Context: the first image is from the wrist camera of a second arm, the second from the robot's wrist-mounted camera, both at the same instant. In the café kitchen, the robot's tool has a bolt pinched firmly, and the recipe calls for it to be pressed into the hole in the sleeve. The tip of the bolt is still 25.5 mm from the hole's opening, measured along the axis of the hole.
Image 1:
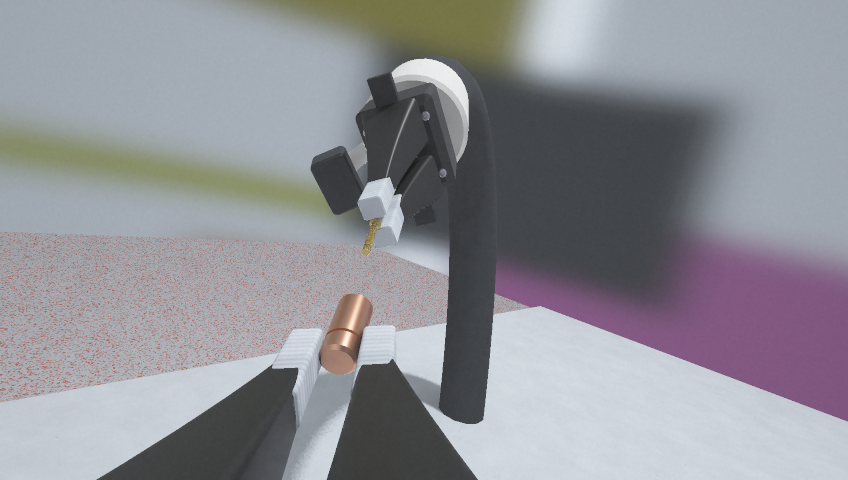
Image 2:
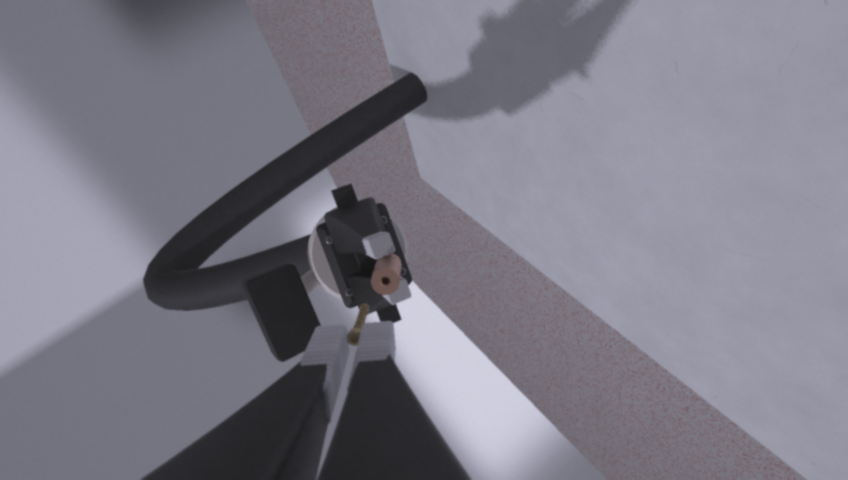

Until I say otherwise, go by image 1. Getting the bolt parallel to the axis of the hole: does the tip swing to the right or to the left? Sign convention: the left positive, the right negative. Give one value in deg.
1
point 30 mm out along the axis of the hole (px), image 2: (379, 311)
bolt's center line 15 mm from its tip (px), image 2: (358, 325)
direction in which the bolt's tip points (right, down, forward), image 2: [-0.01, -0.23, 0.97]
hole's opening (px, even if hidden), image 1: (355, 307)
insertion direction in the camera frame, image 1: [-0.08, 0.49, -0.87]
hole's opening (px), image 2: (385, 281)
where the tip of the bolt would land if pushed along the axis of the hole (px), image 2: (371, 282)
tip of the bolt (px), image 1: (365, 252)
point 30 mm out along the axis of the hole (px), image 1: (372, 258)
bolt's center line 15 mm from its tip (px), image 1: (372, 232)
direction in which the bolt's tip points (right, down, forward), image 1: [-0.07, 0.49, -0.87]
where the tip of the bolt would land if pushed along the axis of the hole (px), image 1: (349, 294)

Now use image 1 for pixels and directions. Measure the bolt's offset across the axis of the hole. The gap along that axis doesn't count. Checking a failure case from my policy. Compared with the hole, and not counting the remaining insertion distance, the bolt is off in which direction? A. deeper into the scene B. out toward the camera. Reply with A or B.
B
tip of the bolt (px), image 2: (364, 307)

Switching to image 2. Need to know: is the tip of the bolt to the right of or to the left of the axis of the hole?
left
